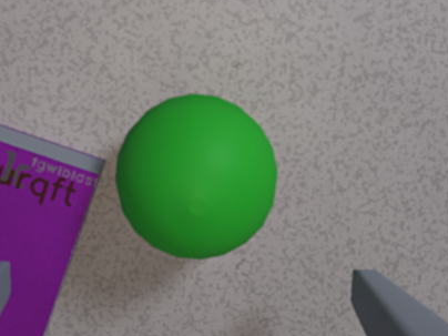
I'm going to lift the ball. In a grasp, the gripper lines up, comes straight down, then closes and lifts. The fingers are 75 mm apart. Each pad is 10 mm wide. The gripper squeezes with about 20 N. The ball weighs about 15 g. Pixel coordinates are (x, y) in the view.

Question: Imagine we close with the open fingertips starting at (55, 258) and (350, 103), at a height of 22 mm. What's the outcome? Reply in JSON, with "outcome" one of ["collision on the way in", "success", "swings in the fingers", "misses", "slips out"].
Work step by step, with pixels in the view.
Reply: Way in: clear.
The fingers overlap it by 15 mm from their tips.
Width at the pads: 35 mm
Once gripped, the pads press on it about 10° from head-on.
Weight: about 15 g
Center of mass: (196, 174), 1 mm horizontally from the middle of where it's gripped
The pads can hold that.
Answer: {"outcome": "success"}
